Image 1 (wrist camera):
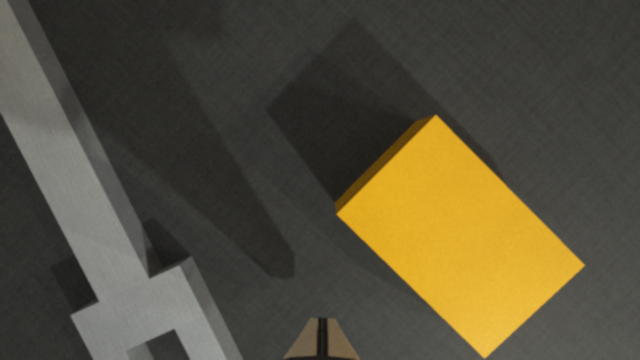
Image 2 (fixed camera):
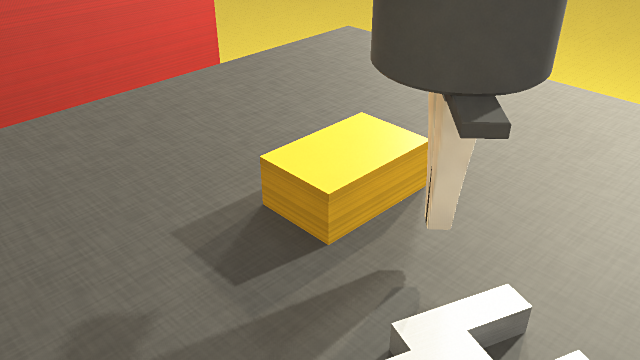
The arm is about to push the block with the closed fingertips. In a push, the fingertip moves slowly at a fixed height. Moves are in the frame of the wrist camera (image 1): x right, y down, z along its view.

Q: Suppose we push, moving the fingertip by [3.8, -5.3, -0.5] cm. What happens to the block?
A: It slides, and turns clockwise by about 30° (seen from above).

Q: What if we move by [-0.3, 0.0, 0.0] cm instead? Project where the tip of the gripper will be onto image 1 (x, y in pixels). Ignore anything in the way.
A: [314, 330]

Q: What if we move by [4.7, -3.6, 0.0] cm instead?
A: [432, 247]

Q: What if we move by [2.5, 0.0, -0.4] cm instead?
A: [382, 334]

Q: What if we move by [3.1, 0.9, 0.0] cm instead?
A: [395, 351]
